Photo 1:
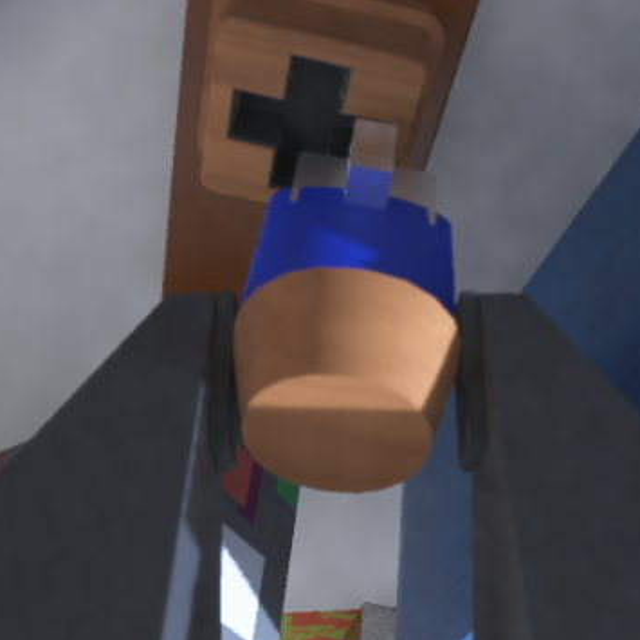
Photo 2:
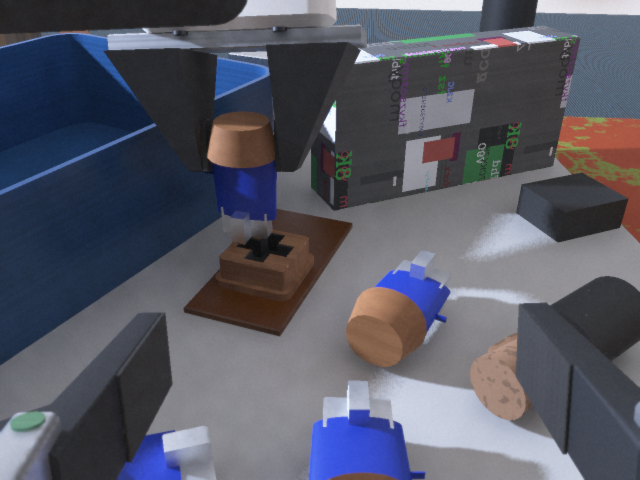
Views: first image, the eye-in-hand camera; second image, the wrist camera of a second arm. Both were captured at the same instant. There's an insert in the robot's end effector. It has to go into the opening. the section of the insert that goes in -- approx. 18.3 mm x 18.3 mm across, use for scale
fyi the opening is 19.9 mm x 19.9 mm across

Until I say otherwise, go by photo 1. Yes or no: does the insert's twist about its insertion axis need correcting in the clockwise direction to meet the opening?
Yes
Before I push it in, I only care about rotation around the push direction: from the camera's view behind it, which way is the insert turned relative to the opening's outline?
Counterclockwise
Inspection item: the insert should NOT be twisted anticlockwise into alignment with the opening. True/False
True
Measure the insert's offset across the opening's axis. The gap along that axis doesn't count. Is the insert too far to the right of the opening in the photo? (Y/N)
Y
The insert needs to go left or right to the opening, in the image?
Left
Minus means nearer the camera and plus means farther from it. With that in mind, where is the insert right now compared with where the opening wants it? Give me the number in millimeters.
+4.0 mm
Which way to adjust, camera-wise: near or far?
Near.
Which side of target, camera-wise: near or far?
Far.
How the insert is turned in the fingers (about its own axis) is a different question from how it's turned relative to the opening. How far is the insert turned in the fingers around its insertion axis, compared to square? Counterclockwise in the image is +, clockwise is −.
-8.3°
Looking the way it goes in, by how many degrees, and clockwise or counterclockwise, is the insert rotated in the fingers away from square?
It's rotated 8.3° clockwise away from square.
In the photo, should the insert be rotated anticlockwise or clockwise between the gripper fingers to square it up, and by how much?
It should be rotated 8.3° anticlockwise between the fingers.
